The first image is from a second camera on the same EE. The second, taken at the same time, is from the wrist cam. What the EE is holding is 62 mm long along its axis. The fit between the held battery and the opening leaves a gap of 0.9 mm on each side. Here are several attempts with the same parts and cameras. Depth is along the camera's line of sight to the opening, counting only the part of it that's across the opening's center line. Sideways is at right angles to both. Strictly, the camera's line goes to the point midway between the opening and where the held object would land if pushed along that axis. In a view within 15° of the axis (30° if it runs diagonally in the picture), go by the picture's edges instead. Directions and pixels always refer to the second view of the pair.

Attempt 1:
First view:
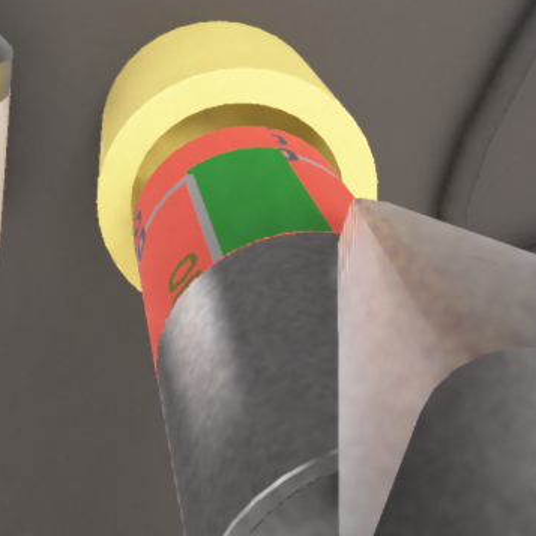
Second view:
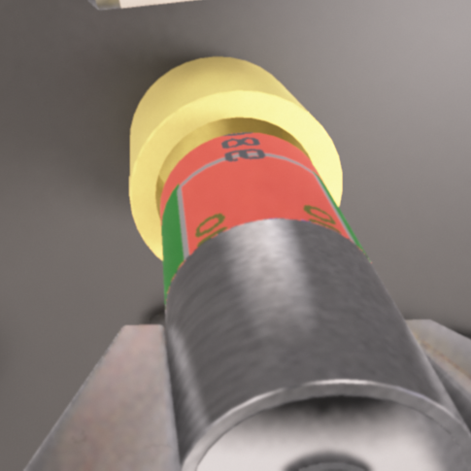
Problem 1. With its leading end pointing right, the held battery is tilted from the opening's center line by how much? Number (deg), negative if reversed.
3

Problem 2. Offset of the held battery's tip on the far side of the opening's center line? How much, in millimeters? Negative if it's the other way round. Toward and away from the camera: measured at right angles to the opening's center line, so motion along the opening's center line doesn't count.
-1

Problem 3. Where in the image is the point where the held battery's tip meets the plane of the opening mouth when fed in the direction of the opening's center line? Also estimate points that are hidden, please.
x=235, y=190

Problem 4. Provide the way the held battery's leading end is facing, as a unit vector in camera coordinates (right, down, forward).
[0.02, -0.39, 0.92]

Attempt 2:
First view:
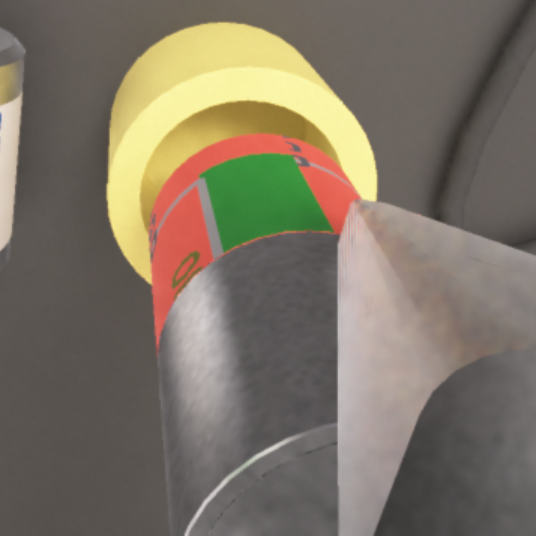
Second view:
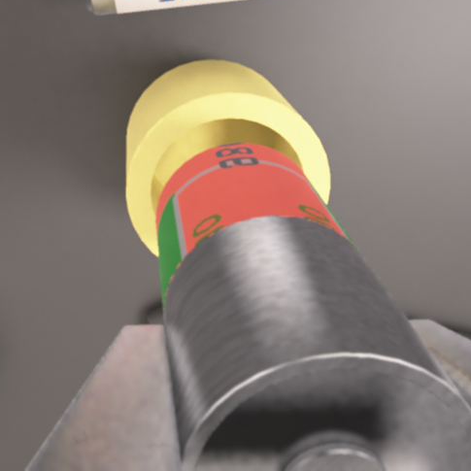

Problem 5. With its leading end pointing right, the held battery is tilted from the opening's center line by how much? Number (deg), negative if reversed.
0

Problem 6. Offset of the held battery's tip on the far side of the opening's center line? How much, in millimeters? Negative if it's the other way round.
0

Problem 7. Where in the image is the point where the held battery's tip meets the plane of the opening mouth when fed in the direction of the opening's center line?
x=226, y=193

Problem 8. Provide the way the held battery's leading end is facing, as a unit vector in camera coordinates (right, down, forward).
[0.00, -0.31, 0.95]

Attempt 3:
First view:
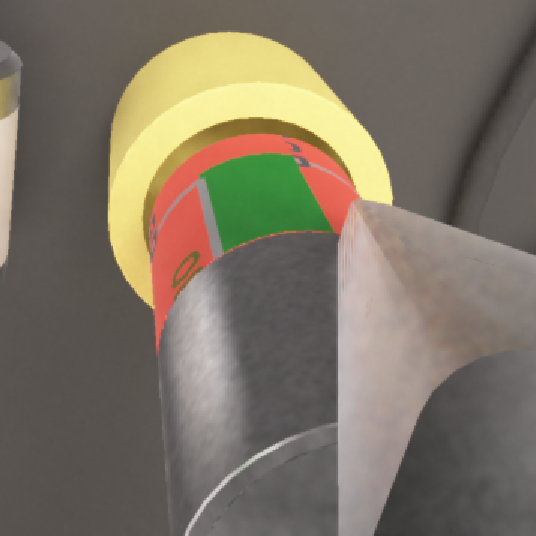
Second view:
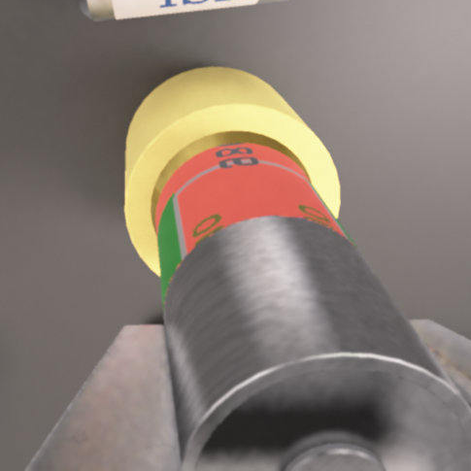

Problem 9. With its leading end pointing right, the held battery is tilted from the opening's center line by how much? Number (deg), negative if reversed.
0

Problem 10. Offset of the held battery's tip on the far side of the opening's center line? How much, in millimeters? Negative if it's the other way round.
0

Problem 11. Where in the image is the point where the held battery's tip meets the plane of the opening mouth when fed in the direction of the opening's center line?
x=232, y=207

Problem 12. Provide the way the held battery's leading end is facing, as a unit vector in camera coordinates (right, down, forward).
[0.00, -0.31, 0.95]
